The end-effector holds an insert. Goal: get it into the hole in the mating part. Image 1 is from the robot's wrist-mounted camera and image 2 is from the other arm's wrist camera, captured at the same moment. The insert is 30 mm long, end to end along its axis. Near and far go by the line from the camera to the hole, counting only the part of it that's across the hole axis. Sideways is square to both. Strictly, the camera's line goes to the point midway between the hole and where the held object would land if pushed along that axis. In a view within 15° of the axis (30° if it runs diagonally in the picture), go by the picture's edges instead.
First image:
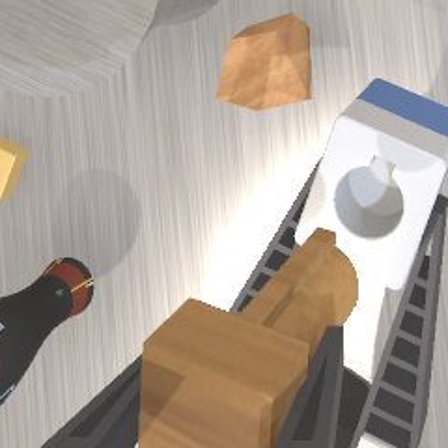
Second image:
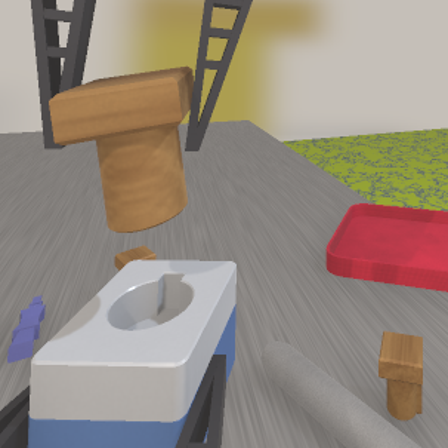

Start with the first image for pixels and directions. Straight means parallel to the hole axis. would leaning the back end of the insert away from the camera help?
no
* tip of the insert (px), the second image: (149, 213)
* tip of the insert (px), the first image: (325, 277)
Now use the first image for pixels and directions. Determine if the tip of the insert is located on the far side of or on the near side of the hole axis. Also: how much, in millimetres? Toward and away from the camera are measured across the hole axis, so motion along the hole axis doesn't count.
far side, 2.2 mm
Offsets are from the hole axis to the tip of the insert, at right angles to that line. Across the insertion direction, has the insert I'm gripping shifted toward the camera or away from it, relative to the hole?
It has shifted away from the camera.
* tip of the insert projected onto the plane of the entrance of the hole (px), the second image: (147, 308)
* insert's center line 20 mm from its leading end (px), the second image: (137, 124)
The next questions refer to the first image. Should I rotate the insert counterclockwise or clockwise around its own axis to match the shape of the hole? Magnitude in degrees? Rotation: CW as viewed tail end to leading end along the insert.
clockwise, 15°
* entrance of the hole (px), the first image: (368, 203)
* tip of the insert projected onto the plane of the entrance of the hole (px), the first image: (365, 212)
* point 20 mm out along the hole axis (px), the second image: (154, 209)
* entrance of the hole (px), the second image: (152, 301)
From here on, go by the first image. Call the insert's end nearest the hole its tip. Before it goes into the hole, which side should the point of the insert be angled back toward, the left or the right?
It should be angled back toward the left.
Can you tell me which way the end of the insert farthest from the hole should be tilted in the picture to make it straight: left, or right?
Right
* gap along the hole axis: 20.0 mm
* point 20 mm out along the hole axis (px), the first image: (329, 267)
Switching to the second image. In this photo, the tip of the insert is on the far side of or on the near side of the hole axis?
near side
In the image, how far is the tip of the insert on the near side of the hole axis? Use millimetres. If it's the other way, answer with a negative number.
2.1
